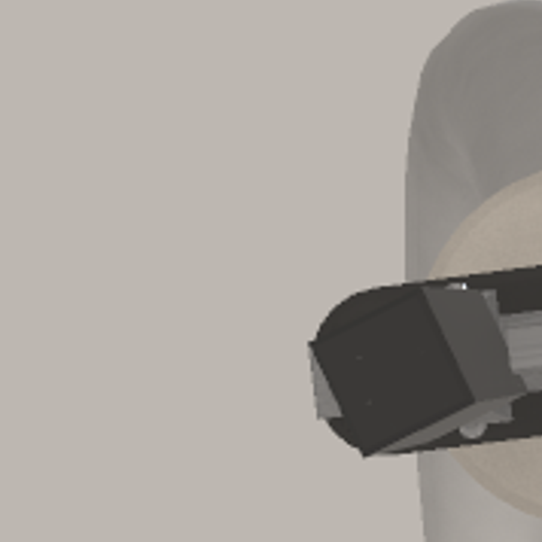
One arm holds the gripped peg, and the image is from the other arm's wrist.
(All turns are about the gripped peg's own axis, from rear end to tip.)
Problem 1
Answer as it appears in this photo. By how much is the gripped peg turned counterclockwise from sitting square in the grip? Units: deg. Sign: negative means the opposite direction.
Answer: 18

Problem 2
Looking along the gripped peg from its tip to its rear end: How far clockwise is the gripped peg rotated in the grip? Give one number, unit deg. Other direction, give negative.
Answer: -18

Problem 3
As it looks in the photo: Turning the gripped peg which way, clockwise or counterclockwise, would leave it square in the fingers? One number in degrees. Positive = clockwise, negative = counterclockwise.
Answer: 18

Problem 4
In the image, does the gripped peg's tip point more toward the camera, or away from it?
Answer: toward
